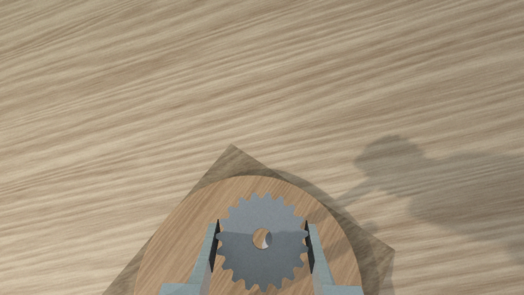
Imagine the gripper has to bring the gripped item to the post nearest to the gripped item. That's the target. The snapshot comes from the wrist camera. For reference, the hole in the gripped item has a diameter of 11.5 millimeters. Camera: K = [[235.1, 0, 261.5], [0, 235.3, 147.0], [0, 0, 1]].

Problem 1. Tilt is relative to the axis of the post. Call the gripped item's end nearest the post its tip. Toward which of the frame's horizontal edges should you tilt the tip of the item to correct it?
Toward the bottom edge
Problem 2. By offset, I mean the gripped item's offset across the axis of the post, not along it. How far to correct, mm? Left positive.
-7 mm
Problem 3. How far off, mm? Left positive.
7 mm
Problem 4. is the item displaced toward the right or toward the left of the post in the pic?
toward the left
